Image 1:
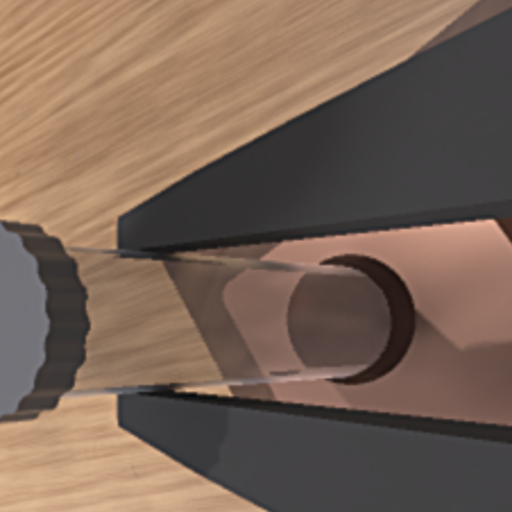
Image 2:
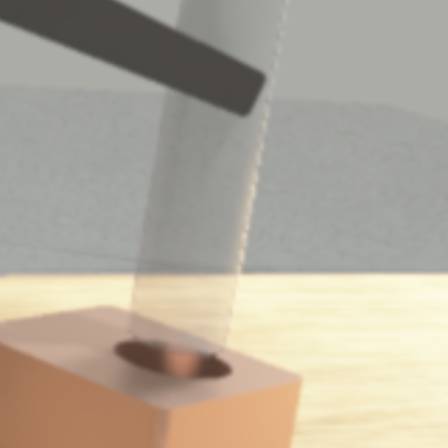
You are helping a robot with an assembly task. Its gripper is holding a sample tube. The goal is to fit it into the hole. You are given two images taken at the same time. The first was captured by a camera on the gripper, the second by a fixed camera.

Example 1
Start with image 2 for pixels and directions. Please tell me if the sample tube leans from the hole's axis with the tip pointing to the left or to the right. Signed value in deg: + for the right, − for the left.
0
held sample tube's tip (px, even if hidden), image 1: [336, 321]
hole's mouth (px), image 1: [347, 319]
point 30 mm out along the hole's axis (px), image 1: [253, 319]
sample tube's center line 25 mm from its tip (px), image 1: [257, 321]
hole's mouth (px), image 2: [172, 359]
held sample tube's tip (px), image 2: [175, 341]
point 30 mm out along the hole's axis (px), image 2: [197, 211]
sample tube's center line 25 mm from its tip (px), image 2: [196, 218]
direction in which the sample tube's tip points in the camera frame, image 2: [-0.13, 0.98, 0.15]
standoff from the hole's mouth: 3.4 mm
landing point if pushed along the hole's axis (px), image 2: [172, 358]
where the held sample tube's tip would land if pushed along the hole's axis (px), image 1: [346, 321]
